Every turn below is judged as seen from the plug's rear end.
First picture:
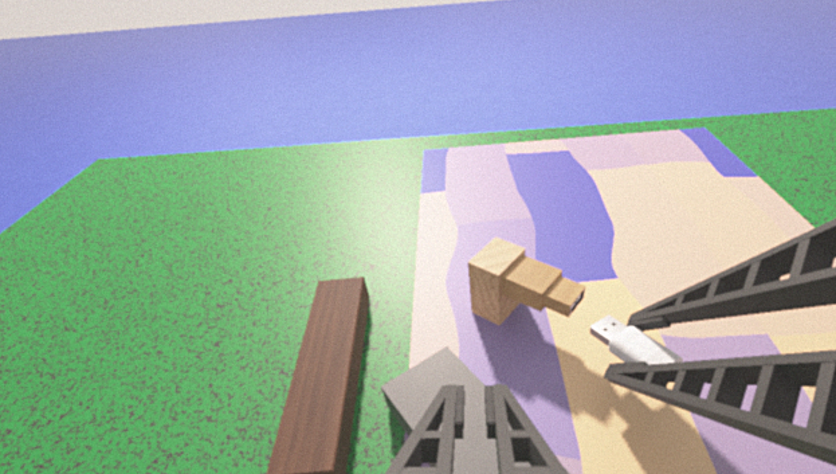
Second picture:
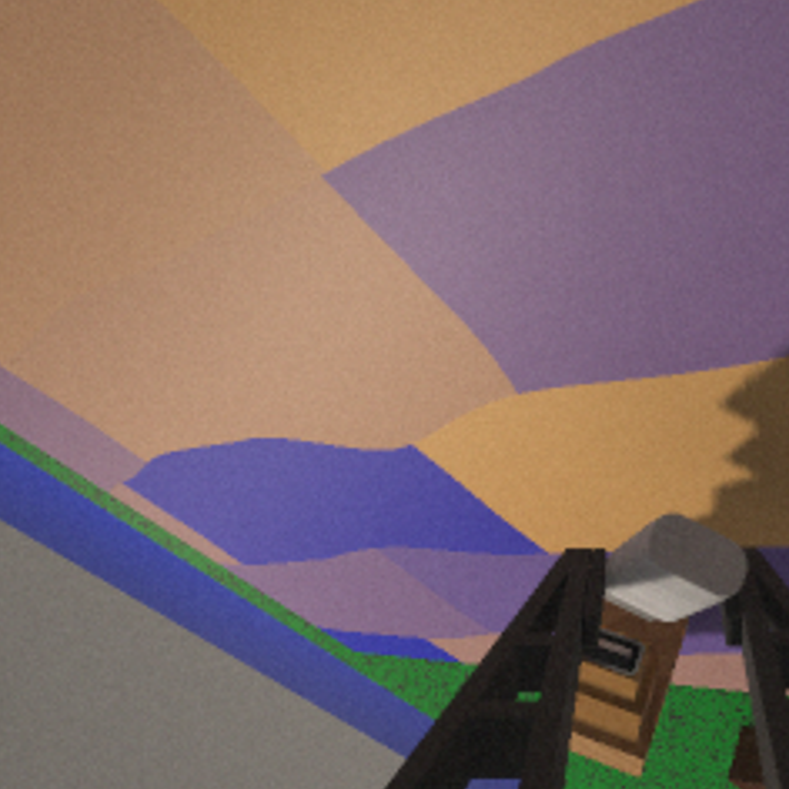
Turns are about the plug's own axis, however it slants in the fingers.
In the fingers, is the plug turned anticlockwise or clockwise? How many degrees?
23 degrees clockwise
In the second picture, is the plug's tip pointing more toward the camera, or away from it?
away
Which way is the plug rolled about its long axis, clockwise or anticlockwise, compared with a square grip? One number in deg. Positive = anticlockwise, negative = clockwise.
-23
